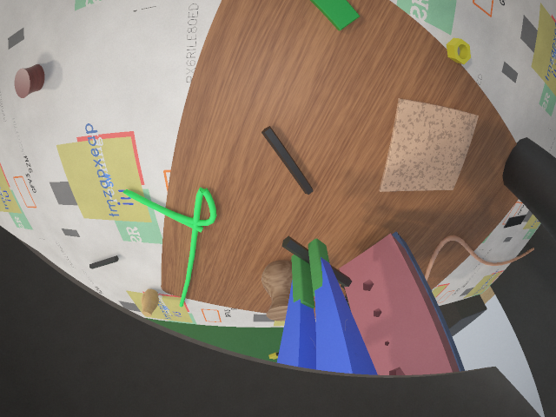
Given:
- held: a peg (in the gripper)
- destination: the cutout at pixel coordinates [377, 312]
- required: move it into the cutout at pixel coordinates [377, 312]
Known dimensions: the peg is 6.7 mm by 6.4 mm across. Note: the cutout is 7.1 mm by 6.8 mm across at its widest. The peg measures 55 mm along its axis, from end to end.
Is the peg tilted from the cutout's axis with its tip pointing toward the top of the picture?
no

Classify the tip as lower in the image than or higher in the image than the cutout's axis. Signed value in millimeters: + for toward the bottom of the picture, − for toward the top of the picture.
-9.6

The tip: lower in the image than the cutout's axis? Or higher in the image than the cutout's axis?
higher

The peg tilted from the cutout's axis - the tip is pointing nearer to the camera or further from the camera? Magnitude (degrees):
nearer, 5 degrees

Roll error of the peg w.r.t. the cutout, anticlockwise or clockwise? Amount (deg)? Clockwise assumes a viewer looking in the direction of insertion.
Can't tell exactly from this view: somewhere between 20 degrees clockwise and 10 degrees anticlockwise. A closer look or another angle would help.

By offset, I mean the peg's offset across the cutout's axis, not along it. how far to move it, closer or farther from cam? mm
closer, 12.9 mm

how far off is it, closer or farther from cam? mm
farther, 12.9 mm

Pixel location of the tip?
(347, 282)

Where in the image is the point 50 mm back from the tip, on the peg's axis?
(293, 246)

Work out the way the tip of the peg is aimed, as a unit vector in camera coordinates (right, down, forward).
[0.74, 0.55, 0.40]

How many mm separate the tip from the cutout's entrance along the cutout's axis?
31.9 mm

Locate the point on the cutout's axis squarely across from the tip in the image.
(355, 303)

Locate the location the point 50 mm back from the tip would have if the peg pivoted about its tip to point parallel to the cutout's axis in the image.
(294, 252)

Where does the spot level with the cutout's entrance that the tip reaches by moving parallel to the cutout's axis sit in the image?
(370, 294)
